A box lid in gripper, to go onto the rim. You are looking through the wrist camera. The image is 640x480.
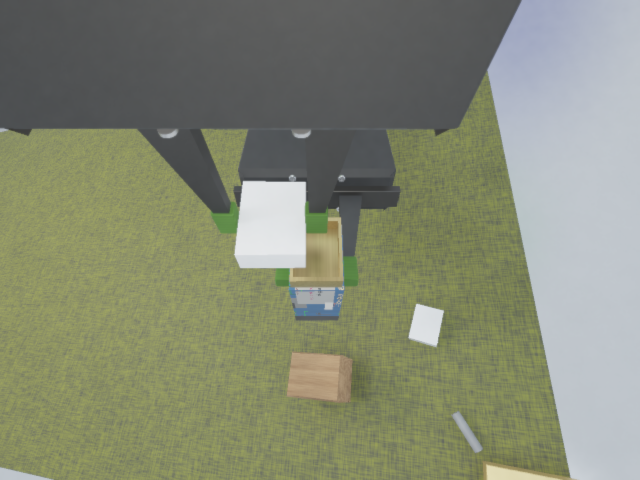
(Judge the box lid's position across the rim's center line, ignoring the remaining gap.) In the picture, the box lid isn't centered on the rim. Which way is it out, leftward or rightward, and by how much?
Leftward, 19 mm
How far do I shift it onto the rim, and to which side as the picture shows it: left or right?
19 mm to the right
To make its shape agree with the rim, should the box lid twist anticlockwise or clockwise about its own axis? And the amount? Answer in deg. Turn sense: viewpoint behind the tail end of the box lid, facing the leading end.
1° clockwise
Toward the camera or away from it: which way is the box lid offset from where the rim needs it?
Away
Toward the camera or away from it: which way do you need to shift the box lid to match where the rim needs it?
Toward
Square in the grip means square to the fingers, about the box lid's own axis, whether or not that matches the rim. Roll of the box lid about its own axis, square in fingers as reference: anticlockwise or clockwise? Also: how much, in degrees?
1° anticlockwise
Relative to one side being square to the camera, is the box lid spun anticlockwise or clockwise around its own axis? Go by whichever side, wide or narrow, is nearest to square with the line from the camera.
clockwise
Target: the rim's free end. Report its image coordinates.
(316, 247)
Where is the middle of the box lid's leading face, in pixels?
(275, 231)
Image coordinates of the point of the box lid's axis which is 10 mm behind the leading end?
(273, 220)
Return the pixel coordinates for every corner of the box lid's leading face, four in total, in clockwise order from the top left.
(247, 198), (305, 199), (305, 267), (240, 268)
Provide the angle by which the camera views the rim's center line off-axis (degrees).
26
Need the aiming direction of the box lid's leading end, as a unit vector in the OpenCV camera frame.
[-0.04, 0.48, 0.87]
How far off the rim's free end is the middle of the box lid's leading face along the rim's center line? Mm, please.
1 mm
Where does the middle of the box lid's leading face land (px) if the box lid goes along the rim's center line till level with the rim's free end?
(275, 232)
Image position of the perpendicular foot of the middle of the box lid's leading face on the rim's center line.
(316, 246)
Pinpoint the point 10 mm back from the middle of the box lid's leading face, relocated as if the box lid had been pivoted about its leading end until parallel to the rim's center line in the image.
(272, 221)
